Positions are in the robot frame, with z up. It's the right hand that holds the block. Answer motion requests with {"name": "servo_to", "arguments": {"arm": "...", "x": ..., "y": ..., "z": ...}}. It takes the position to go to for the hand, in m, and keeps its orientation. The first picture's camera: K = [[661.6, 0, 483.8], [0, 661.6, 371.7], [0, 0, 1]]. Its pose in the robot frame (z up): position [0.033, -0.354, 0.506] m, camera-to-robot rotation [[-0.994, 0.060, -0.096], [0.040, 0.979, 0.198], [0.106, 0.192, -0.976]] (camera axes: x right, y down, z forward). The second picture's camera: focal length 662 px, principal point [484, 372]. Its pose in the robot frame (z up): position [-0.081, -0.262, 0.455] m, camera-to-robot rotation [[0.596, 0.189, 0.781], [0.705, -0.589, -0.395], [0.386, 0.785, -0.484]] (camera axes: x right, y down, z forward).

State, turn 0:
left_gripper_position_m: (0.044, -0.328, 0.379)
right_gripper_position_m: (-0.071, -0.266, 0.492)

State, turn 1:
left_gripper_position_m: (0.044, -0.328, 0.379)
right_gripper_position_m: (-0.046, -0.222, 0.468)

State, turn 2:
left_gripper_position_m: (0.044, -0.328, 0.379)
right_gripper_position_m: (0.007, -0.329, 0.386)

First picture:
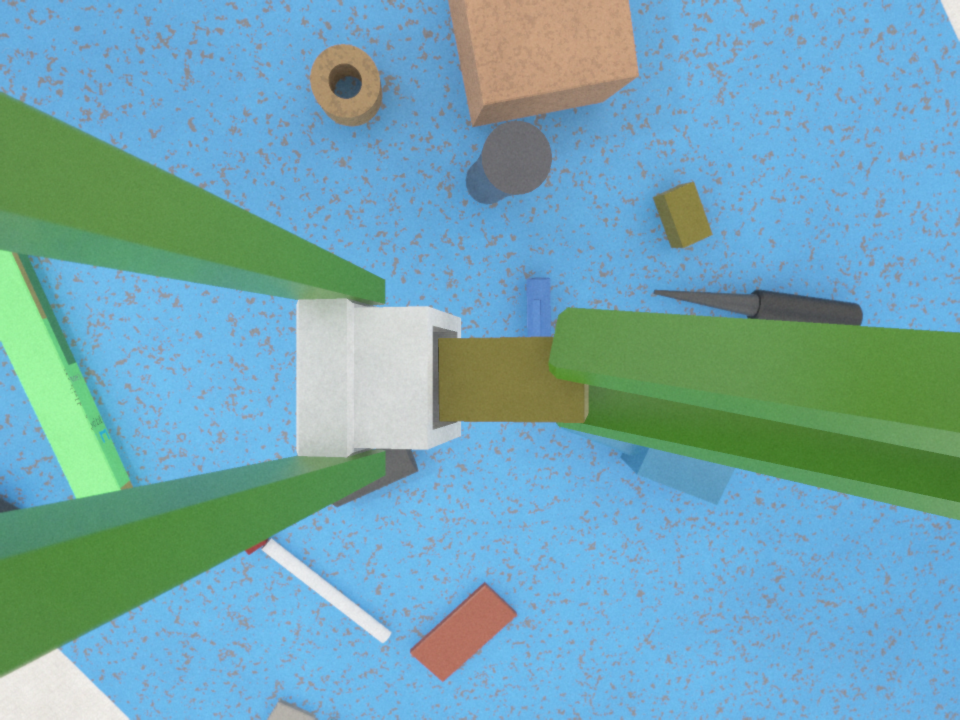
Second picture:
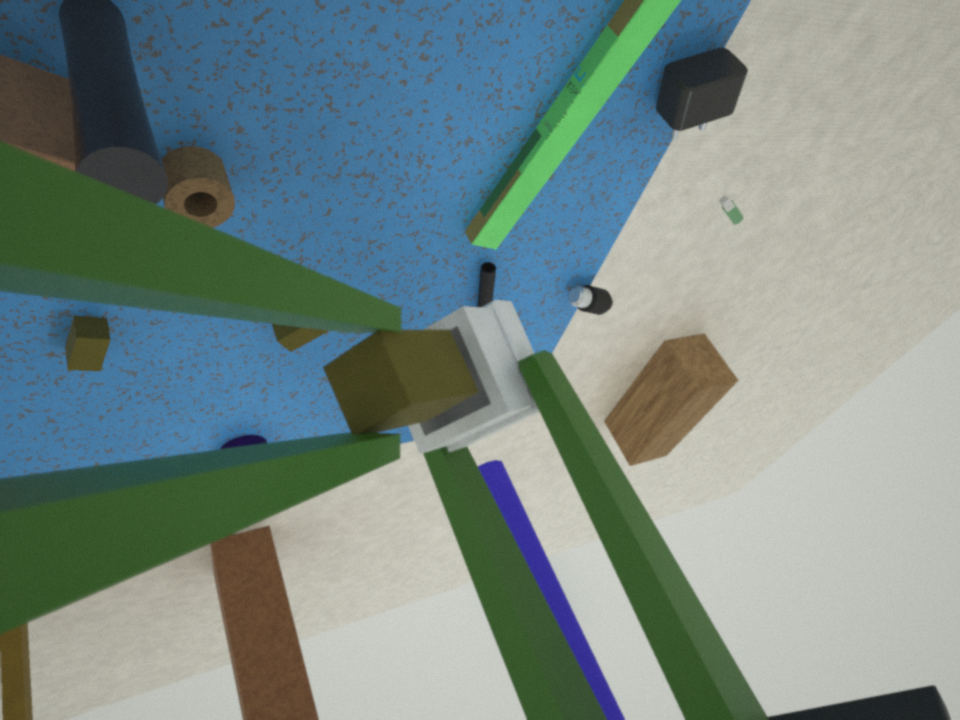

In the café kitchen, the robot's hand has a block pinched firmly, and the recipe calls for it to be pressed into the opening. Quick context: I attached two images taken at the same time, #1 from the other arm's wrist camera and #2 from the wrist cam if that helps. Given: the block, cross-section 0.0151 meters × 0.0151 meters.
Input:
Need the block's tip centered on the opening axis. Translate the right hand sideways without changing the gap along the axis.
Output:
{"name": "servo_to", "arguments": {"arm": "right", "x": 0.007, "y": -0.329, "z": 0.387}}

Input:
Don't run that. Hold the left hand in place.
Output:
{"name": "servo_to", "arguments": {"arm": "left", "x": 0.044, "y": -0.328, "z": 0.379}}

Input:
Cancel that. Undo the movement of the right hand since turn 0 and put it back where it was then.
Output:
{"name": "servo_to", "arguments": {"arm": "right", "x": -0.071, "y": -0.266, "z": 0.492}}
